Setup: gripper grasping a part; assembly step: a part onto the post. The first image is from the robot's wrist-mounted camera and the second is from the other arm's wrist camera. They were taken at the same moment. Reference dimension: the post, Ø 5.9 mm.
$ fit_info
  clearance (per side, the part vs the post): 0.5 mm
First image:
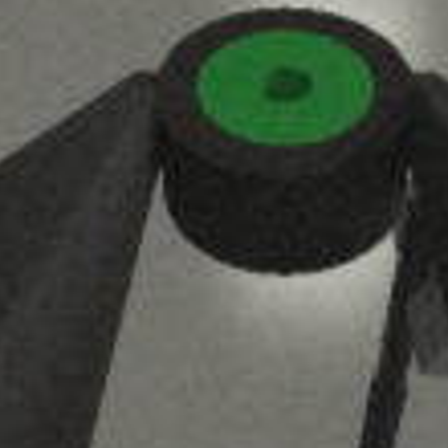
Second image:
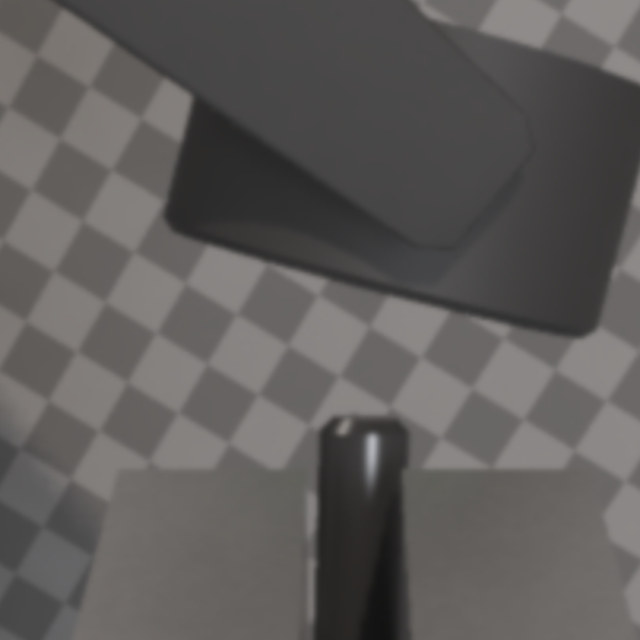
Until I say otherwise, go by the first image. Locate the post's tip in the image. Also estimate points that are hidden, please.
[426, 208]
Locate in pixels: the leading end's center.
[285, 186]
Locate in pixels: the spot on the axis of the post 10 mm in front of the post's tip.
[434, 170]
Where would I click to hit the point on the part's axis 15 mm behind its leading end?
[285, 103]
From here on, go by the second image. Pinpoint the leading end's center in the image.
[377, 283]
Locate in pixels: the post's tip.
[365, 417]
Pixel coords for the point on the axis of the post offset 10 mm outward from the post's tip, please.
[370, 260]
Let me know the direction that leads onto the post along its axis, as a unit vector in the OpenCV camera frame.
[-0.03, 1.00, 0.07]
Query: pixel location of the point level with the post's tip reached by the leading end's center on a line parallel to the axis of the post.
[373, 392]
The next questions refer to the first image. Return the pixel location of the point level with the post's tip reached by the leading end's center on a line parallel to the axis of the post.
[284, 217]
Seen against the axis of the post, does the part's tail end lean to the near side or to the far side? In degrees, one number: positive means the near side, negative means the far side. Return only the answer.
-12.6
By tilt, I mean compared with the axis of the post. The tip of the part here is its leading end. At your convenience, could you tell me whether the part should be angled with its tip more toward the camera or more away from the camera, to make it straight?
Away
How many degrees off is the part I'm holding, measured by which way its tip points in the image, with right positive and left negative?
2.4°
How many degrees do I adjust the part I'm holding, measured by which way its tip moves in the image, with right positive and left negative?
-2.4°
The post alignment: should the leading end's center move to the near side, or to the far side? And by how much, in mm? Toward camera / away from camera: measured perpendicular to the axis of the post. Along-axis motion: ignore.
Far side, 4.3 mm
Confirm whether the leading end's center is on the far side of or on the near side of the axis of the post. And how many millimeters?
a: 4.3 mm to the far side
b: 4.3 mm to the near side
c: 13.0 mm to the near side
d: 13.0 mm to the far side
b
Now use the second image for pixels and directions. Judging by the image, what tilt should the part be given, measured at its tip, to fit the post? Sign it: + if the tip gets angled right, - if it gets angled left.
12.8°
